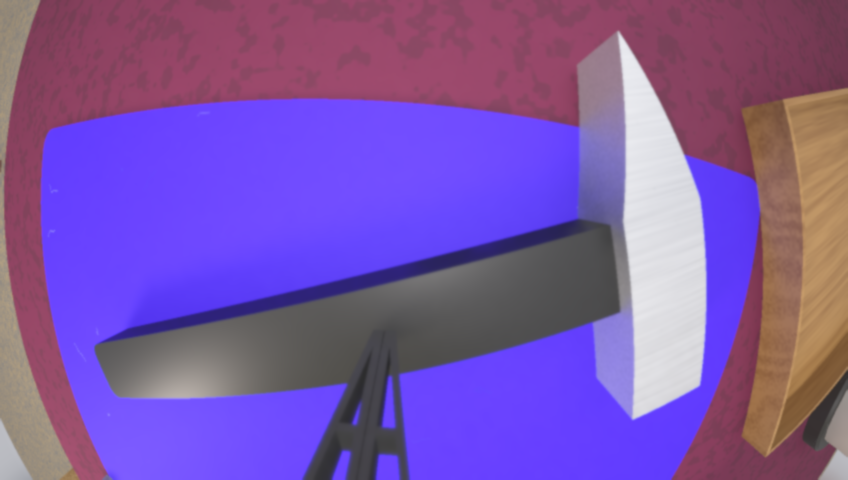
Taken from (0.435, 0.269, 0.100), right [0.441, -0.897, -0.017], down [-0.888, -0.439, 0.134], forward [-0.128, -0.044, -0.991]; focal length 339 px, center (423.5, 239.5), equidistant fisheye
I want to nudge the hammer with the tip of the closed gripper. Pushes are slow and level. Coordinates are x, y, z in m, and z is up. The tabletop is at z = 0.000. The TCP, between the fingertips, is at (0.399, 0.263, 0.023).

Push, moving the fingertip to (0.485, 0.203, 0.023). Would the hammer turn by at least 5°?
Yes

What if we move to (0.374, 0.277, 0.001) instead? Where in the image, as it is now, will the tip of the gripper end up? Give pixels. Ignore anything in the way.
(325, 352)

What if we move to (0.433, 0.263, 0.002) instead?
(443, 209)
